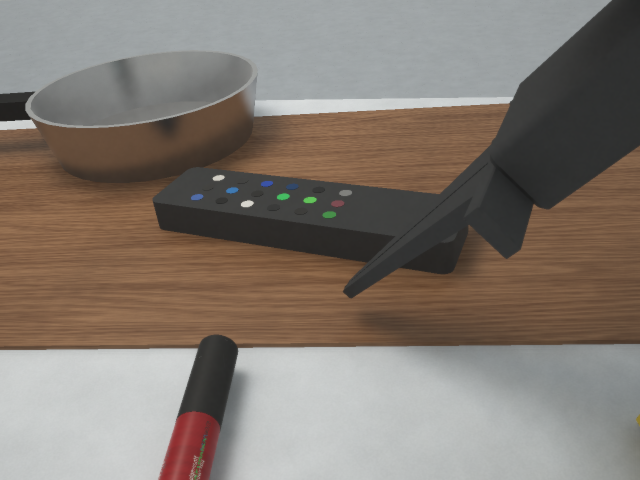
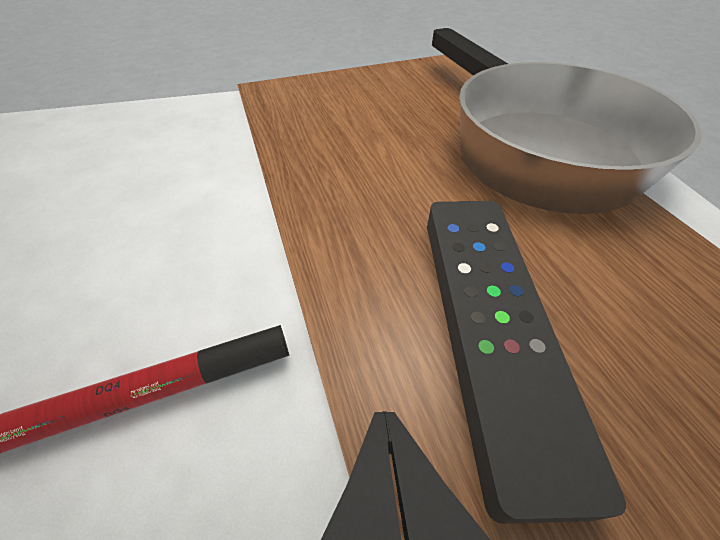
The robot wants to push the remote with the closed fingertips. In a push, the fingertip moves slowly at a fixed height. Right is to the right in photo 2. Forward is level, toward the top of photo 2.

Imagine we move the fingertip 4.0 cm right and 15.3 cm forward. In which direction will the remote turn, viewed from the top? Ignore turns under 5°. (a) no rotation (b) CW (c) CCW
a
